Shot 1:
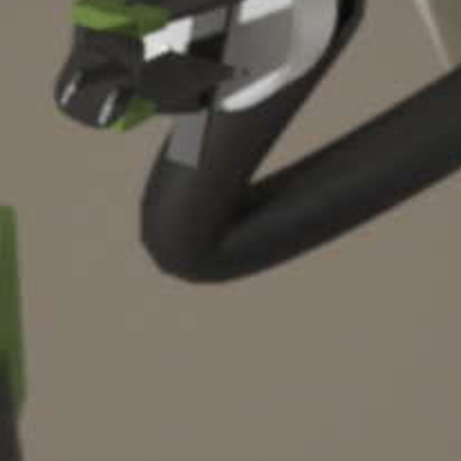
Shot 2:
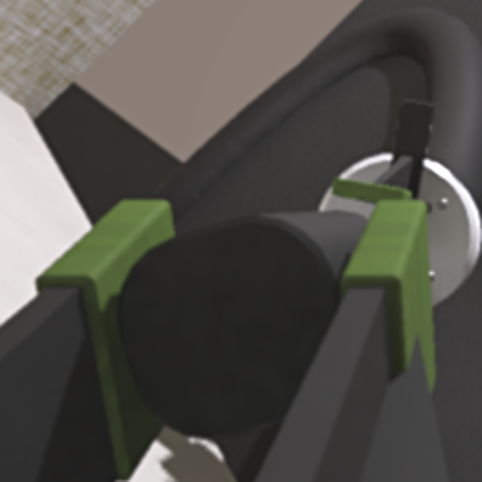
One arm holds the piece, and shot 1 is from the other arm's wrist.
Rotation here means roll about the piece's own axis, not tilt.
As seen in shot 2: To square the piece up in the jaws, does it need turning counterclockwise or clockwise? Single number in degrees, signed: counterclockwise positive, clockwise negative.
-17.3
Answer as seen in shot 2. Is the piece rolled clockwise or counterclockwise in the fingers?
Counterclockwise
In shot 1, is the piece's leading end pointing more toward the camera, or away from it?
Toward
